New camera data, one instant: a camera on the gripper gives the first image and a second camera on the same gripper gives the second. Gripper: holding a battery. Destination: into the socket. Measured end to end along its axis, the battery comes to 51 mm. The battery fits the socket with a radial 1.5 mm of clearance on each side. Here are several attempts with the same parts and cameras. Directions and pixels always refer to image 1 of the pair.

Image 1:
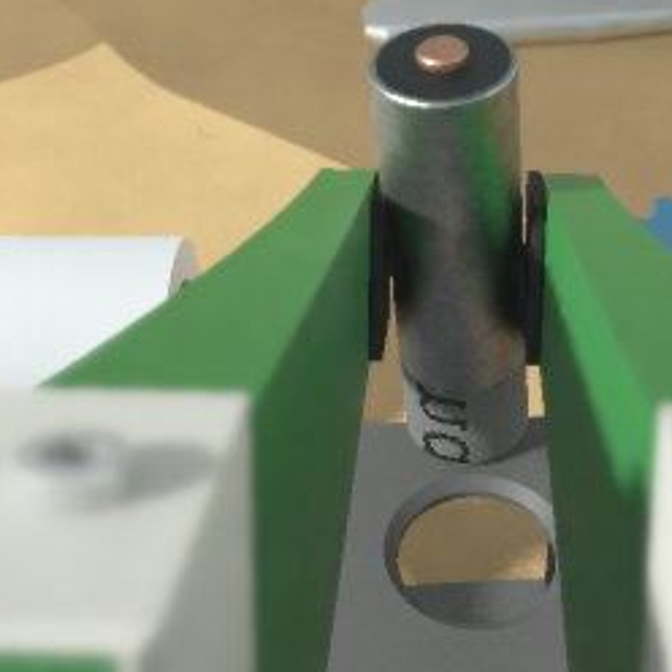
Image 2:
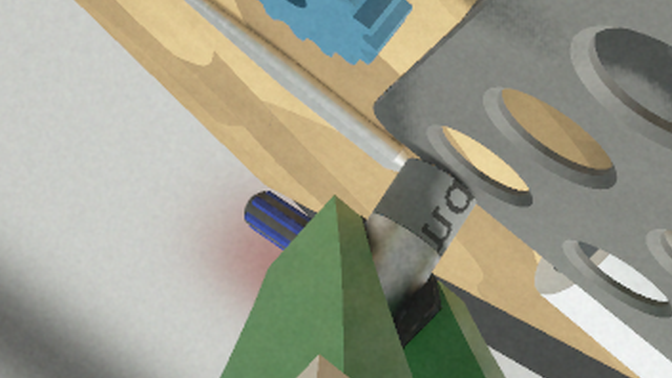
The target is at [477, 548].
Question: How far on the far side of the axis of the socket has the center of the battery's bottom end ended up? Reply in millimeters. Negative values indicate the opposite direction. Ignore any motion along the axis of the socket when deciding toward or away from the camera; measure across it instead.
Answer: 18.0
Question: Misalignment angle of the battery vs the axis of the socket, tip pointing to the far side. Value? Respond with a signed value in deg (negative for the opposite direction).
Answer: 0
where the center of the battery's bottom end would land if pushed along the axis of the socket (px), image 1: [467, 421]
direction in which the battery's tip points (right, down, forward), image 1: [0.07, 0.77, 0.63]

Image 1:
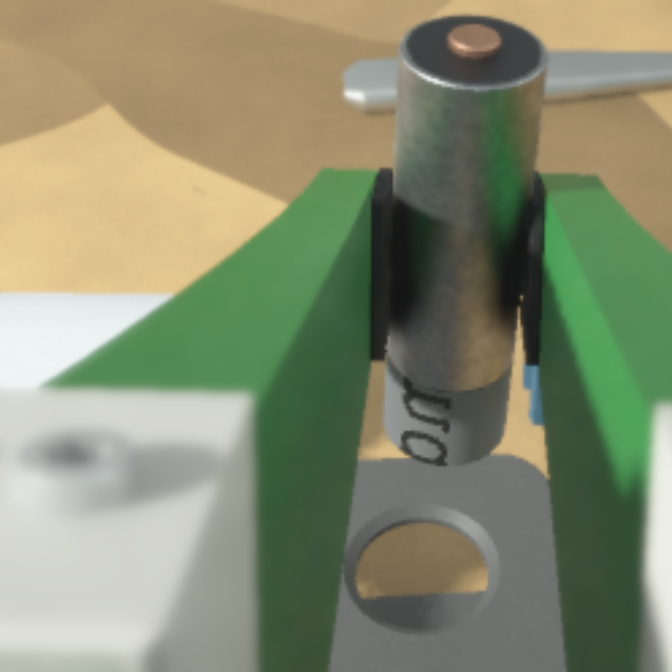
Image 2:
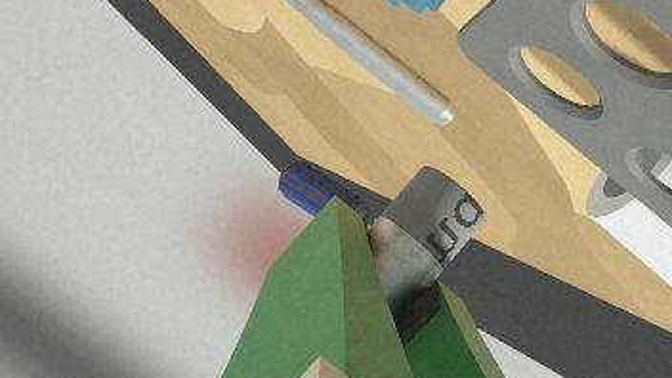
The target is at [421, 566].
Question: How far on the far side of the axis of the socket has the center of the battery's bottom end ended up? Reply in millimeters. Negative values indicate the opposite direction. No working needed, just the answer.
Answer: 0.4
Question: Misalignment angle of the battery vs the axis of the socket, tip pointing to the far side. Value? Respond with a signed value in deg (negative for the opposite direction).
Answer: -3
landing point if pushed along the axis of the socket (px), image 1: [441, 564]
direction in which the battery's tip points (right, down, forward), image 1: [-0.05, 0.81, 0.59]

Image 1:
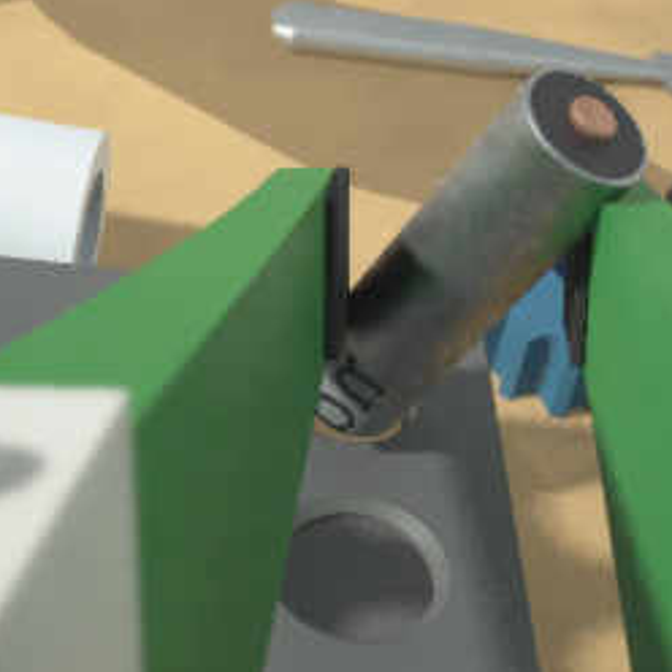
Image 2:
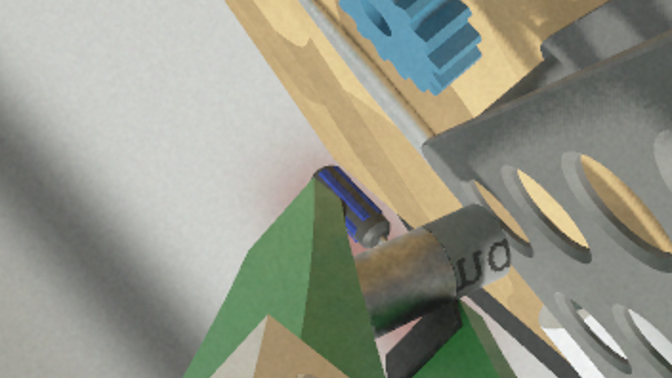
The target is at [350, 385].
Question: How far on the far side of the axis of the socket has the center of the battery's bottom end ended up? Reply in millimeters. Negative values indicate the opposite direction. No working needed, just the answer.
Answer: -5.9
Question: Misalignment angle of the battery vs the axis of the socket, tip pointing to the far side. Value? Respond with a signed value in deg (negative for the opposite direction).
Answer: 11
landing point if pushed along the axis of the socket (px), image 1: [342, 417]
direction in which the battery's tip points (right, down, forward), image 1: [-0.49, 0.58, 0.66]
